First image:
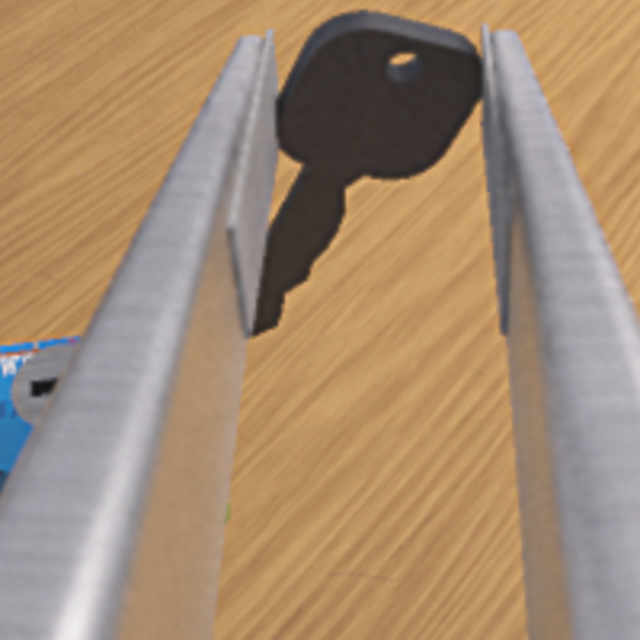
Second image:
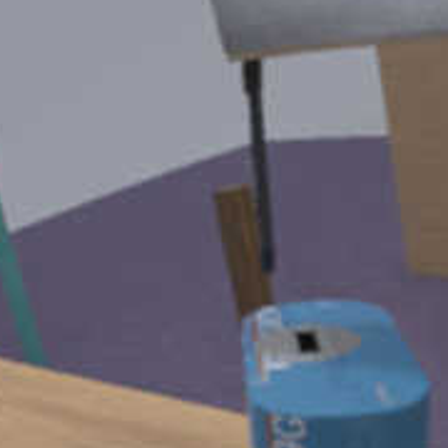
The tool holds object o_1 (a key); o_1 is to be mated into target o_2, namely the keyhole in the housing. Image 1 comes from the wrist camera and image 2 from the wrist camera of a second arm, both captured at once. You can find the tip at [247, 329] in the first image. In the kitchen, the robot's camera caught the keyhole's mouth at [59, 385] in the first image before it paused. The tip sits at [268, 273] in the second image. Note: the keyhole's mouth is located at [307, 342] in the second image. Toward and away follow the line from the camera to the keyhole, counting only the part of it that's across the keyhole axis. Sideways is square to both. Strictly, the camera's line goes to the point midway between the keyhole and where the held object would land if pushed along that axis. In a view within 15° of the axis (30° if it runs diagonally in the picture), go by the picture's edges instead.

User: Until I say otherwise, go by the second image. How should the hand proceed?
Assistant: Tilt the key's back end 3° right and 28° to the near side, pivoting on its tip. Move the key 0.5 cm right and 2.7 cm to the near side. Then push it straight in.
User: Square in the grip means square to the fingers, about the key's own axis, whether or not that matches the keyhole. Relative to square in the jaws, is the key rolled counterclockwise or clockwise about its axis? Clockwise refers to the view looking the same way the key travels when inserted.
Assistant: counterclockwise
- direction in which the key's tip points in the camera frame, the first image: [-0.40, 0.73, 0.55]
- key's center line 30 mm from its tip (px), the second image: [254, 98]
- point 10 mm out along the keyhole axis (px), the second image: [304, 267]
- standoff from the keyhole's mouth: 0.2 cm
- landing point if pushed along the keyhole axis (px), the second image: [269, 286]
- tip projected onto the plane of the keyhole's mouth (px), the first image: [249, 338]
